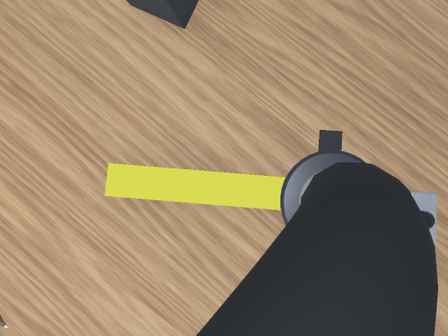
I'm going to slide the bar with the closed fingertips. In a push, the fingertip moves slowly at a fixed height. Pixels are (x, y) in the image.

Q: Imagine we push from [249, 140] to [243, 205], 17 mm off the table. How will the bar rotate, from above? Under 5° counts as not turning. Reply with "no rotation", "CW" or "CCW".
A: CW
